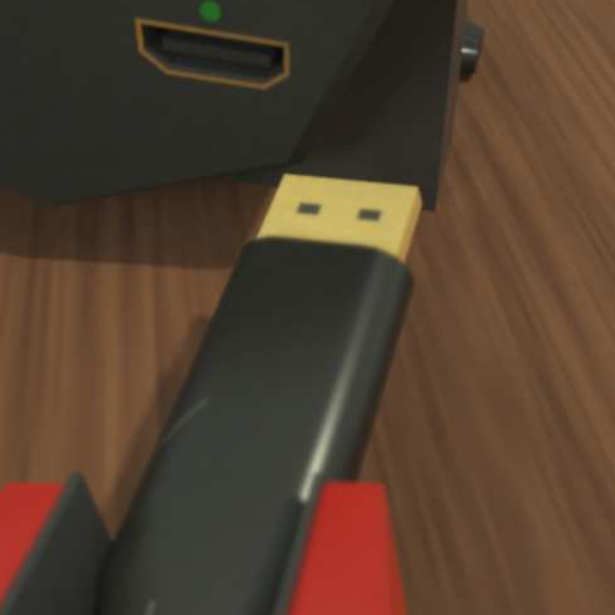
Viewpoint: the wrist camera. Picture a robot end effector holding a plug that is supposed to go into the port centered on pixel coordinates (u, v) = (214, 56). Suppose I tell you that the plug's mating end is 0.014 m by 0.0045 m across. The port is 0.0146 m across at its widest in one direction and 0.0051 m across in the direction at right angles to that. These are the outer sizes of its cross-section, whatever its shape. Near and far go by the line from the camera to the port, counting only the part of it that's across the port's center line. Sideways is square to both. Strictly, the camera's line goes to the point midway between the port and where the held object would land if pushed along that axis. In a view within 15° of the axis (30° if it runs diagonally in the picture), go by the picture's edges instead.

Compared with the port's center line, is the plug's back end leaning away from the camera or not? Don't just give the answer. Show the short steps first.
Leading end at (355, 192)
30 mm back along its center line: (254, 470)
If it were straight, that would be at (274, 425)
The difference has a component of 61.7 px away from the camera
At about 7.84 px/mm, that's 61.7 / 7.84 = 7.9 mm
Its back end leans asin(7.9 / 30) = 15° that way, so its leading end points towards the camera
Final answer: yes
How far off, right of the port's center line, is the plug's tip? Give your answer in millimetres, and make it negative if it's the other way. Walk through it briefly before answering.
Leading end at (355, 192), port at (214, 56)
Gap along the axis ≈ 10.0 mm
Pushed straight in, it lands at (374, 138)
Its miss has a component of 180.2 px right
Scale that way ≈ 9.64 px/mm
Offset = 180.2 / 9.64 = 18.7 mm
Final answer: 18.7
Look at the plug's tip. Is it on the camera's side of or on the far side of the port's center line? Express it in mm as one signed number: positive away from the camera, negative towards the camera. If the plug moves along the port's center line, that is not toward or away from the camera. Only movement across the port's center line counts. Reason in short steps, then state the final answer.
Leading end at (355, 192), port at (214, 56)
Gap along the axis ≈ 10.0 mm
Pushed straight in, it lands at (374, 138)
Its miss has a component of 4.3 px away from the camera
Scale that way ≈ 7.48 px/mm
Offset = 4.3 / 7.48 = 0.6 mm
Final answer: 0.6
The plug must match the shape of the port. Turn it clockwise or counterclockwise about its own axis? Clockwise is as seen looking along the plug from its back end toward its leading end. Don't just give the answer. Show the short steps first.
Across its leading end, its midline runs from (290, 186) to (421, 199)
Matched to the port, that would run from (288, 179) to (422, 206)
So it's rolled about 10° counterclockwise
Final answer: clockwise
